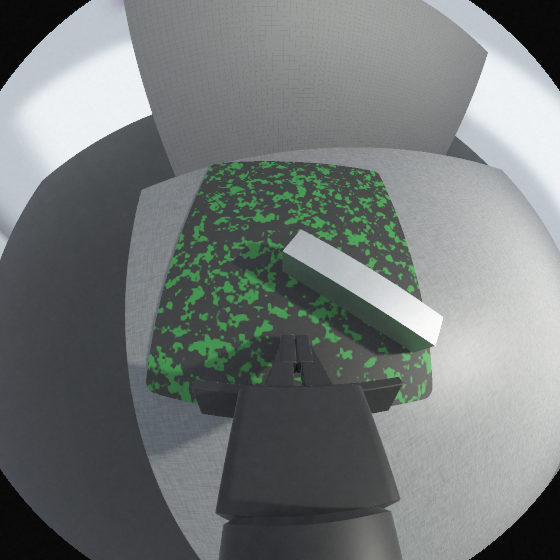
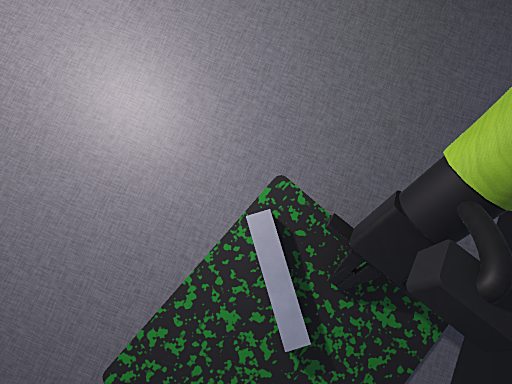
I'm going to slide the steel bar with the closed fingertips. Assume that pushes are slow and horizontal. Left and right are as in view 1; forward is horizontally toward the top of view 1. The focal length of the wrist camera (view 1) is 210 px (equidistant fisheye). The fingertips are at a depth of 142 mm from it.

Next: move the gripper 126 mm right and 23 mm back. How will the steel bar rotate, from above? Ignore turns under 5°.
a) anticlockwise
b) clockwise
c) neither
c

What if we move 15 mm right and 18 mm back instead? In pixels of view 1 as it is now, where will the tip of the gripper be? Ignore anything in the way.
(316, 365)

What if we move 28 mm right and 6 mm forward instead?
(333, 330)

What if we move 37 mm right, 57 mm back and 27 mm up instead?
(362, 423)

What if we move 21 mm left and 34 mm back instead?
(263, 388)

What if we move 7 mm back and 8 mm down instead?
(293, 351)
